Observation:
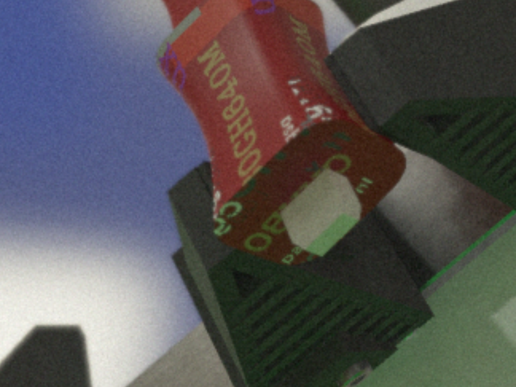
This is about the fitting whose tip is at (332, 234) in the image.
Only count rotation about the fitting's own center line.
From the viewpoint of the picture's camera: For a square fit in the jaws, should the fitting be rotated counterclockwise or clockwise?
clockwise

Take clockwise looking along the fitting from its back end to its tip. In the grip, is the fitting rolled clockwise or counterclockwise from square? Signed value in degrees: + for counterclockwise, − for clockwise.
-5

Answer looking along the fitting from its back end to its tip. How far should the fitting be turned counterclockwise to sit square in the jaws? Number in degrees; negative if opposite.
5

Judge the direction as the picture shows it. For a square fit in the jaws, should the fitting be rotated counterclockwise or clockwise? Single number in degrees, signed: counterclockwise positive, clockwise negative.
-5
